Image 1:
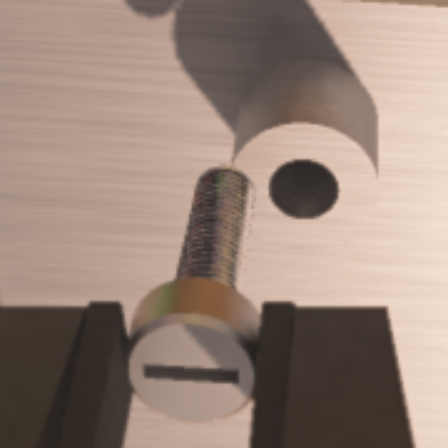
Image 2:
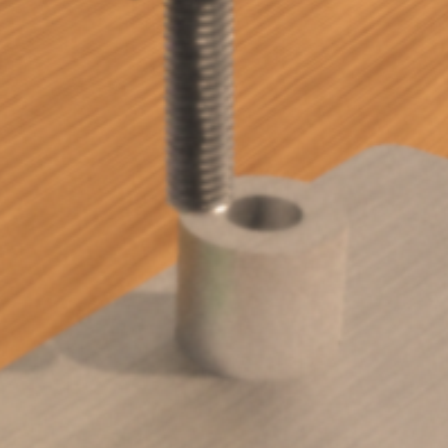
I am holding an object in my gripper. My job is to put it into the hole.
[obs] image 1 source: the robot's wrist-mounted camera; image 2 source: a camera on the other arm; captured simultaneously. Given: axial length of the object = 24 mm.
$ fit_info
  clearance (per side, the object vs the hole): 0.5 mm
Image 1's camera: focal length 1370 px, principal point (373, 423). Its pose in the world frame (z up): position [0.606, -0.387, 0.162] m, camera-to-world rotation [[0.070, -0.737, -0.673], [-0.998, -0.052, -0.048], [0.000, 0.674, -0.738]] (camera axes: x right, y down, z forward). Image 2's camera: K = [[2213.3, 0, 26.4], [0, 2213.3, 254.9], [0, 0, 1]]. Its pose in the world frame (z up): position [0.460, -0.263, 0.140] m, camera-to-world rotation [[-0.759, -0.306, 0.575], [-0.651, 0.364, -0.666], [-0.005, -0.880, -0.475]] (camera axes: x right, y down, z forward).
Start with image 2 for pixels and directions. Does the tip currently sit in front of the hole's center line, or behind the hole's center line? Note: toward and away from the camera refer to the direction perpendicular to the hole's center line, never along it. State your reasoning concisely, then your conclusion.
Image 2: tip at (199, 201), hole at (263, 213)
Image 1: tip at (225, 191), hole at (303, 189)
Let g be the gap along the axis, d the offset away from image 2's camera, and s the offset to the right in image 2
s ≈ -4.7 mm
In image 2 it looks 0.6 mm out along the axis: 0.89 g + 0.46 d + 0.01 s = 0.6
In image 1 it looks -6.3 mm across the axis (right is positive): 0.81 d + 0.59 s = -6.3
Solving: g = 3.0 mm, d = -4.4 mm
=> in front

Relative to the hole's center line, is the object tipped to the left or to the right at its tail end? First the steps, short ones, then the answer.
Tip at (199, 201)
10 mm back along its center line: (198, 74)
If it were straight, that would be at (204, 74)
The difference has a component of 5.6 px to the left
At about 14.29 px/mm, that's 5.6 / 14.29 = 0.4 mm
Its tail end leans asin(0.4 / 10) = 2° that way, so its tip points to the right
=> left

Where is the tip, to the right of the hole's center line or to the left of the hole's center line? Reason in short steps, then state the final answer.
Tip at (199, 201), hole at (263, 213)
Gap along the axis ≈ 3.0 mm
Pushed straight in, it lands at (198, 238)
Its miss has a component of 63.9 px to the left
Scale that way ≈ 13.62 px/mm
Offset = 63.9 / 13.62 = 4.7 mm
=> left
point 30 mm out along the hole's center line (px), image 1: (287, 432)
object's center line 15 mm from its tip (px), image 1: (205, 297)
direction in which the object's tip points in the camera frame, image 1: [0.01, -0.65, 0.76]
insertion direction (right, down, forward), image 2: [0.01, 0.88, 0.48]
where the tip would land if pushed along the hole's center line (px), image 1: (228, 171)

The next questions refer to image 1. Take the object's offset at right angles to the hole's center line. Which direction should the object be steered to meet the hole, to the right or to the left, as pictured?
It should be steered to the right.
